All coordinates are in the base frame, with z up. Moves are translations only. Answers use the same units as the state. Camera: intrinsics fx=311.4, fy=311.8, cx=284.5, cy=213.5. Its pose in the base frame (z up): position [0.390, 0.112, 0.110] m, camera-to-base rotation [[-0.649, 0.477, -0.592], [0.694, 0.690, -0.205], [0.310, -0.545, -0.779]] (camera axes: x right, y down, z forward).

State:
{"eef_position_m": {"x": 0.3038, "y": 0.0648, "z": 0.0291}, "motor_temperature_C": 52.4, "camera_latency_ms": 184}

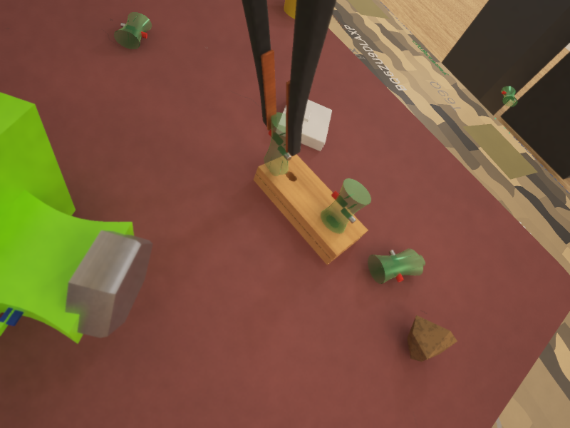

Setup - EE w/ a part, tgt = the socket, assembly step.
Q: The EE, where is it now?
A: {"x": 0.3038, "y": 0.0648, "z": 0.0291}
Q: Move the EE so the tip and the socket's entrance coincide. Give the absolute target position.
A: {"x": 0.2974, "y": 0.0702, "z": 0.0277}
